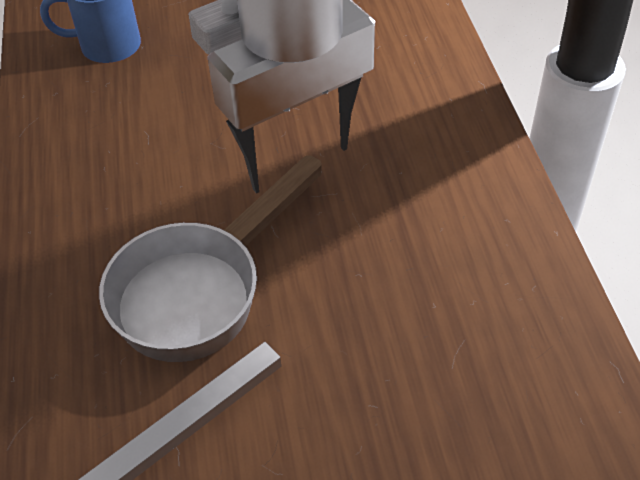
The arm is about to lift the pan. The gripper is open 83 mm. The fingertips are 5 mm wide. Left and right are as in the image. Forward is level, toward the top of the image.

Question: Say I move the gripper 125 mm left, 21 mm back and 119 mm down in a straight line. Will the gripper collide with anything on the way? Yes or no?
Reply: No
